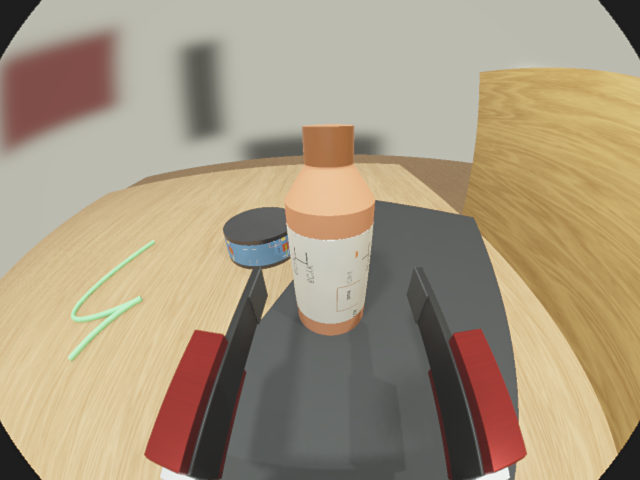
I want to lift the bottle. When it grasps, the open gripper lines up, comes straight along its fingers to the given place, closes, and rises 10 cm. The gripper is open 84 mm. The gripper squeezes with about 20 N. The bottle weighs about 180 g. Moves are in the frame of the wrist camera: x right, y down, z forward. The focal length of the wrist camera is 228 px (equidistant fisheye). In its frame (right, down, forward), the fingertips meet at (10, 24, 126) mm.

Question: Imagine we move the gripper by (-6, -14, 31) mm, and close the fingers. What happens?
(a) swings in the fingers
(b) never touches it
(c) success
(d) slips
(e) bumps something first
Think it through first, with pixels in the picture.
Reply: Open fingertips: (266, 254) and (385, 254)
Their height above the table: 55 mm
Way in: clear.
The fingers overlap it by 28 mm from their tips.
Width at the pads: 53 mm
Once gripped, the pads press on it head-on.
Weight: about 180 g
Center of mass: (330, 251)
The pads can hold that.
Answer: c

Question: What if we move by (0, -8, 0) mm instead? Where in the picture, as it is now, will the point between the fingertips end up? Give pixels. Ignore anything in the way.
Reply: (338, 268)

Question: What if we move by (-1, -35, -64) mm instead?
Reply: (352, 201)

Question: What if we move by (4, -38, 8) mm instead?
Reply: (343, 216)

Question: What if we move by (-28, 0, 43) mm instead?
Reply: (296, 271)

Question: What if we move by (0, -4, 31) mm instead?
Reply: (334, 268)

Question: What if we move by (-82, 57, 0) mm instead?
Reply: (212, 360)

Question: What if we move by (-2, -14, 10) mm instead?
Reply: (334, 256)
